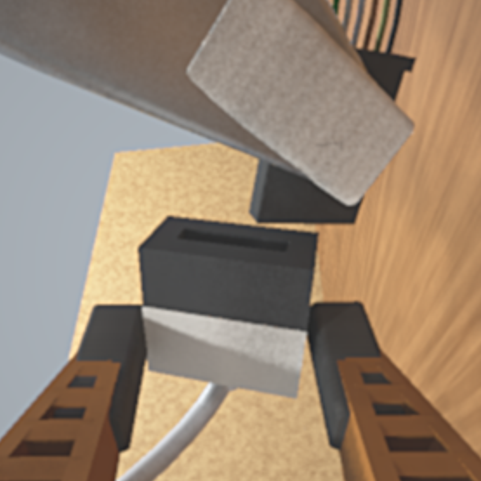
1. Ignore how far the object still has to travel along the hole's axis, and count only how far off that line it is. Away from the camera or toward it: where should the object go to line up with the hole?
Toward it
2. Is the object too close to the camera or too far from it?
Too far
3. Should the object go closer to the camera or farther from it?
Closer
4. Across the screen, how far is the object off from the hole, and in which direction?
12 mm to the right
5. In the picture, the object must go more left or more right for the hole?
More left
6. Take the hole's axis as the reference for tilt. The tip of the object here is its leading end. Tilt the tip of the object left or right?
Right
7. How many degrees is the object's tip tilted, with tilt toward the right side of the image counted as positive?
-7.2°
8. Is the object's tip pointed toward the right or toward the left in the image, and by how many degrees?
Toward the left, 7.2°
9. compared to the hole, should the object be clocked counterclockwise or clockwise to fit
clockwise
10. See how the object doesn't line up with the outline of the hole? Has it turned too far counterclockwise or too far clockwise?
counterclockwise
